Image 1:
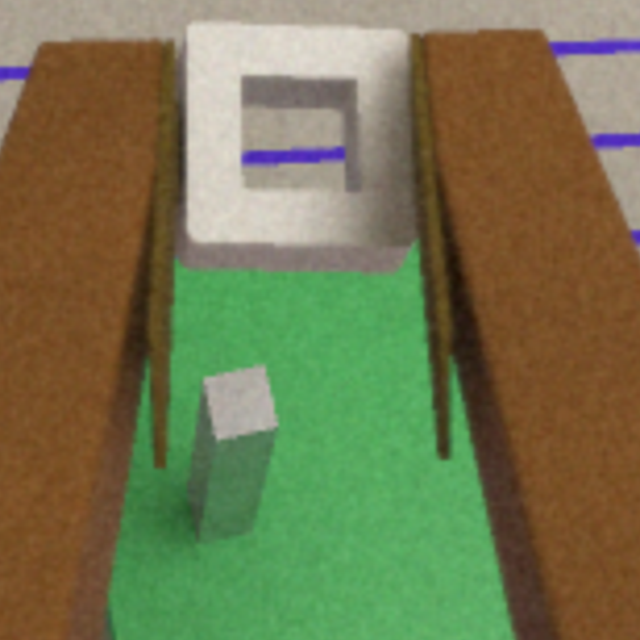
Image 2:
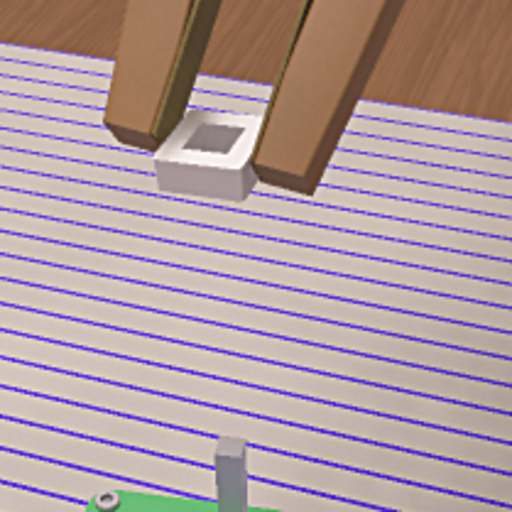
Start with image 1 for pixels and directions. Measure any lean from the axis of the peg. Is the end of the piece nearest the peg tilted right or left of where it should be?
left
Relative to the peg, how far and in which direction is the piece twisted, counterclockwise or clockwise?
It's twisted 12° clockwise.
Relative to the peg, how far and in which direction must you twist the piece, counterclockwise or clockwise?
Twist it 12° counterclockwise.
